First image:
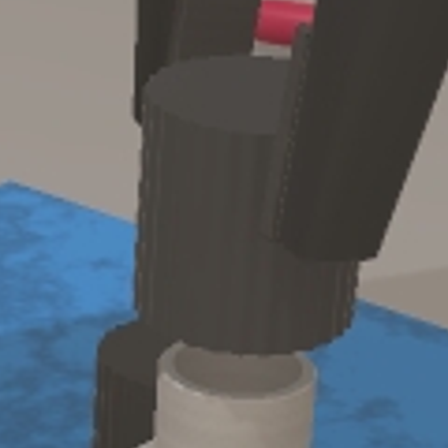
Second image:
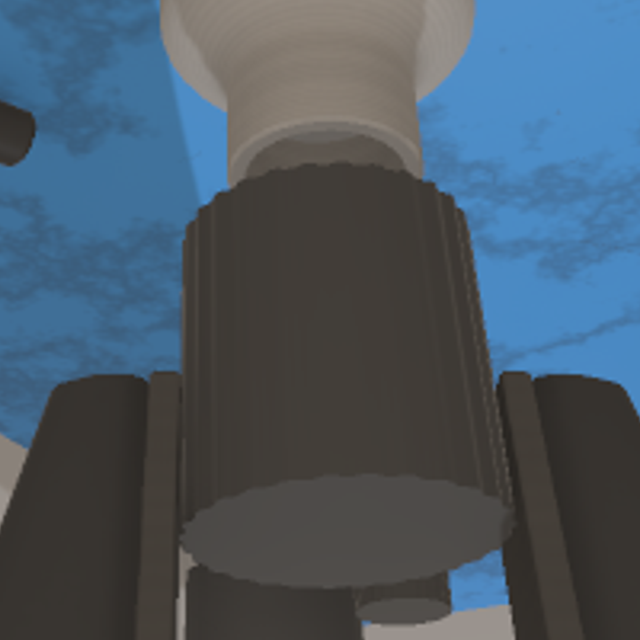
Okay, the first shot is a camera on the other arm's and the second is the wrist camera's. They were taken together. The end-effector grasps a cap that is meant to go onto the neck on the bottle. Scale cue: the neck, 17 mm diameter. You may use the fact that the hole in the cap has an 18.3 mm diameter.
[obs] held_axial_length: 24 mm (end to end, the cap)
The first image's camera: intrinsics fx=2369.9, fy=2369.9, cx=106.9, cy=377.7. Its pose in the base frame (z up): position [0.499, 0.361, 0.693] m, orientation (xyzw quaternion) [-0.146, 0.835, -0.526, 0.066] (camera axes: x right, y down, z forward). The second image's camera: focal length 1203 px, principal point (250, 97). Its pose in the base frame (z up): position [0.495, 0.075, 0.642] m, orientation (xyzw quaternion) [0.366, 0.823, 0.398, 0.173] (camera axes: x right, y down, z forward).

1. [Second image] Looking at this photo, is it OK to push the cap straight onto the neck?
Yes. It's lined up and straight, so slide it straight on.
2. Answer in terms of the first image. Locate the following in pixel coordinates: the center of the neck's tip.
(237, 365)
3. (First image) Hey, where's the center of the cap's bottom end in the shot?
(242, 306)
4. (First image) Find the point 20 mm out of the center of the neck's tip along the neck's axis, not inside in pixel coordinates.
(251, 191)
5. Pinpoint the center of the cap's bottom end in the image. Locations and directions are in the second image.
(325, 244)
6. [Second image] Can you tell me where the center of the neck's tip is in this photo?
(325, 178)
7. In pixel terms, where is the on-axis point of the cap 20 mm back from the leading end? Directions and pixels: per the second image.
(342, 481)
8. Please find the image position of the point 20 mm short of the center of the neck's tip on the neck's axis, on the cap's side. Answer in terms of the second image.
(337, 395)
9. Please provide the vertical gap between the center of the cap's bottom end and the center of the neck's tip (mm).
6.7 mm
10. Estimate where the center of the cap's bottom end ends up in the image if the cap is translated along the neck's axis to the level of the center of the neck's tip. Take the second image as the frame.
(321, 177)
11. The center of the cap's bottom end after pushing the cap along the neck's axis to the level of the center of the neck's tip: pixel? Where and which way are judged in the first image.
(238, 363)
